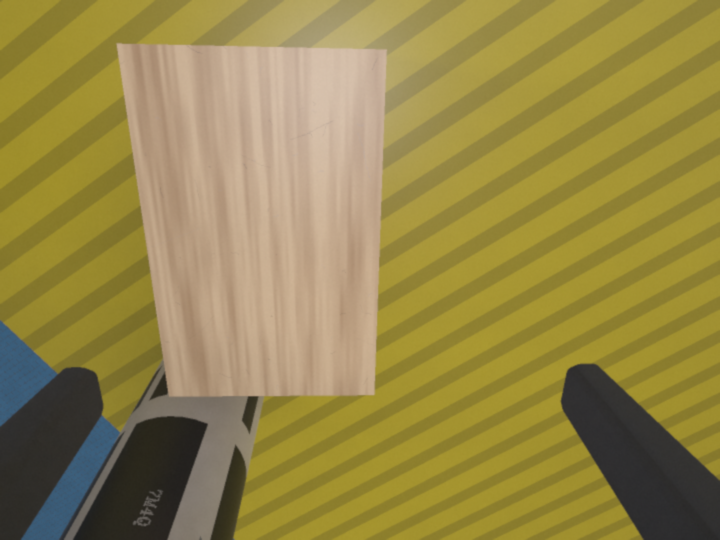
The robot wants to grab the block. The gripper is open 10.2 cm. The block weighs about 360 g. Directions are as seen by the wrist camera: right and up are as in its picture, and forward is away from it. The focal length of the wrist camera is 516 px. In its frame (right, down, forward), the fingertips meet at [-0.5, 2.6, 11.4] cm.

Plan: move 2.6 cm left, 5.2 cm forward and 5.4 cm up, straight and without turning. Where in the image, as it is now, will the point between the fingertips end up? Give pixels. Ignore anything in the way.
[264, 184]

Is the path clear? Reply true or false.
true

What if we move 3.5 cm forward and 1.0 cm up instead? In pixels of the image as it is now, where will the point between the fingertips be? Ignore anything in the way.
[342, 326]

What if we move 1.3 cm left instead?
[275, 388]
